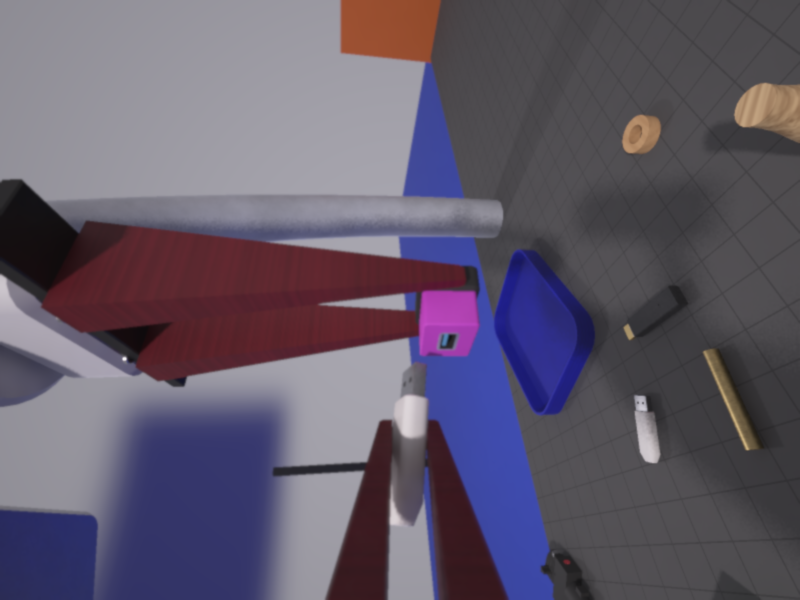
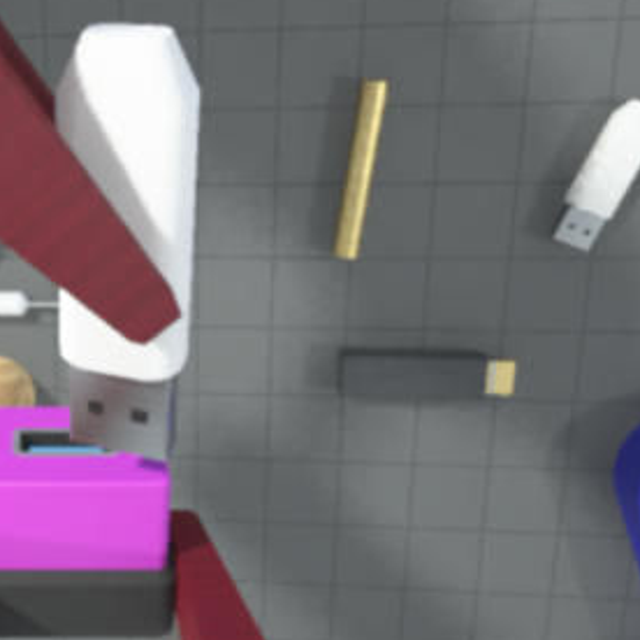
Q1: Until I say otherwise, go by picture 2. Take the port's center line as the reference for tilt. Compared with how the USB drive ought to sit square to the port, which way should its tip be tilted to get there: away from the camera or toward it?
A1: Toward it
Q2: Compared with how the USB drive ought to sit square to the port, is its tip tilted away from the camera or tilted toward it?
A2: Away from the camera
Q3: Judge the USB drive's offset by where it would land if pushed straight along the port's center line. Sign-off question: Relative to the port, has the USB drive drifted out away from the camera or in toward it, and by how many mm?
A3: In toward the camera, 11.3 mm
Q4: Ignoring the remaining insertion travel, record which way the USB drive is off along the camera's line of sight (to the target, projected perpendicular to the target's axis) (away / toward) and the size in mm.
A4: Toward, 11.3 mm
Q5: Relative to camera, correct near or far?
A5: Far
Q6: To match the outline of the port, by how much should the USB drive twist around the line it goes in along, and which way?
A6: Anticlockwise, 22°.
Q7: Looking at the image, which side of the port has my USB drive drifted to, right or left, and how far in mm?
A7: Right, 7.2 mm
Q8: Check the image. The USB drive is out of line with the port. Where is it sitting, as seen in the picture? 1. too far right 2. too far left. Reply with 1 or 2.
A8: 1
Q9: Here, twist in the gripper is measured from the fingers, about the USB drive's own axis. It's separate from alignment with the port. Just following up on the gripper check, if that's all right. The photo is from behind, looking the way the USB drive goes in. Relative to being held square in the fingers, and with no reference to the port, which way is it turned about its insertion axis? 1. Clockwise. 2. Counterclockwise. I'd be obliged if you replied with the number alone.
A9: 1
